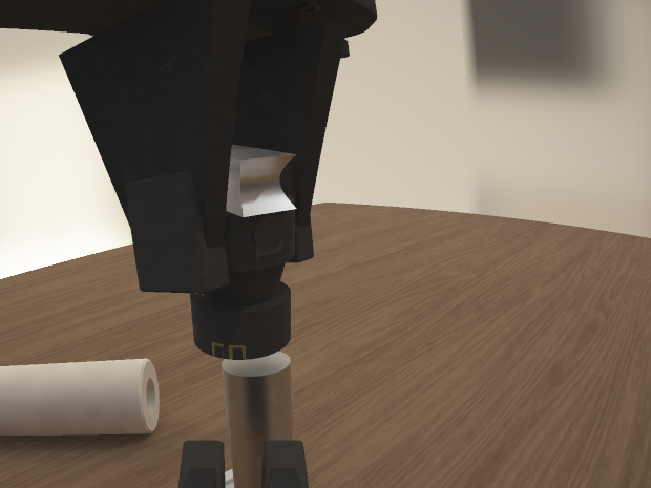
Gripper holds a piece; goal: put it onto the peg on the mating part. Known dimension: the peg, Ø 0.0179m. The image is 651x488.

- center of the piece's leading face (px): (242, 337)
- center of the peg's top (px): (255, 362)
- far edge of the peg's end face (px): (254, 349)
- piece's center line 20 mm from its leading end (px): (239, 263)
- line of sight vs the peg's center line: 67 degrees
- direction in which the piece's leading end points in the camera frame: [0.04, 0.88, 0.47]
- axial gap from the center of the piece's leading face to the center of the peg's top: 6 mm
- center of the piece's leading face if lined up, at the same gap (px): (254, 339)
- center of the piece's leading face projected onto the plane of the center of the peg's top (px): (244, 359)
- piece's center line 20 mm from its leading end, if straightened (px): (235, 261)
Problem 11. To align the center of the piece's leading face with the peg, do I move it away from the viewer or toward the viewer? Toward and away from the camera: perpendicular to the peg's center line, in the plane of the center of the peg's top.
toward
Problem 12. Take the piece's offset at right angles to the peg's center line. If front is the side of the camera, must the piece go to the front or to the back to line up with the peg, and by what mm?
To the front, 2 mm.
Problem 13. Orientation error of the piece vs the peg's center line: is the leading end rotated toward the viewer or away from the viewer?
away
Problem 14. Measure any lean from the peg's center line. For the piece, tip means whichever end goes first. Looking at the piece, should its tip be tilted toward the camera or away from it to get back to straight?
toward
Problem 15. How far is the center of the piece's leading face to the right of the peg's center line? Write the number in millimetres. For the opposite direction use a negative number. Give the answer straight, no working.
-3
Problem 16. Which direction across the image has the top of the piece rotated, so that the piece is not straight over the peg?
Right
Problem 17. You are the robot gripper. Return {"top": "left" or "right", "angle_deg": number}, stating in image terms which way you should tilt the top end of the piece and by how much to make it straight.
{"top": "left", "angle_deg": 2}
